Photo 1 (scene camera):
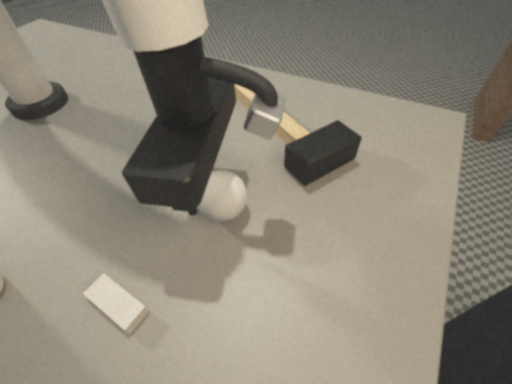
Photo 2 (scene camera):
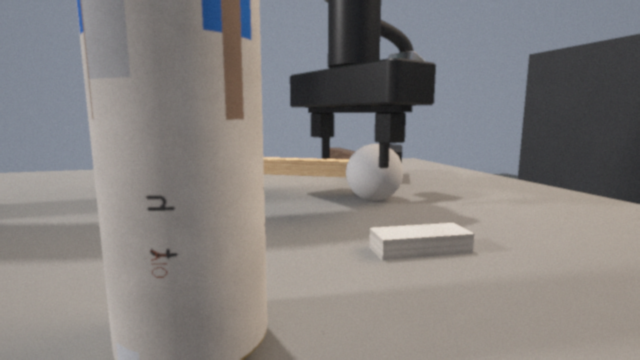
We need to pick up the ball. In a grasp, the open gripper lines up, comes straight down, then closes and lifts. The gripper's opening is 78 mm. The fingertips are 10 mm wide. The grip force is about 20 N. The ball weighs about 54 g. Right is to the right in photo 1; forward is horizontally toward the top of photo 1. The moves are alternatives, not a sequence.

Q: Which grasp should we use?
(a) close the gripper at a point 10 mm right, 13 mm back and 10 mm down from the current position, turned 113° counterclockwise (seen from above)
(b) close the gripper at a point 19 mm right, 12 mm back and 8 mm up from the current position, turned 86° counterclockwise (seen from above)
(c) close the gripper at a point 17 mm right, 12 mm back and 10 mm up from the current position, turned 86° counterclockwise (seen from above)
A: (a)

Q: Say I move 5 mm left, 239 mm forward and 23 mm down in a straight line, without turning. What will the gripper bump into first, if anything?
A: The ball

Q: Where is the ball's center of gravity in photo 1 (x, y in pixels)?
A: [221, 195]

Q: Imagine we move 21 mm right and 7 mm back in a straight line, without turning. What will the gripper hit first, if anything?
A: Nothing

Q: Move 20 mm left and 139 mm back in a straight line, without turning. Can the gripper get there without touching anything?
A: No

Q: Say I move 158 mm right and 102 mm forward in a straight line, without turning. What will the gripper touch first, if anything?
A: The ball
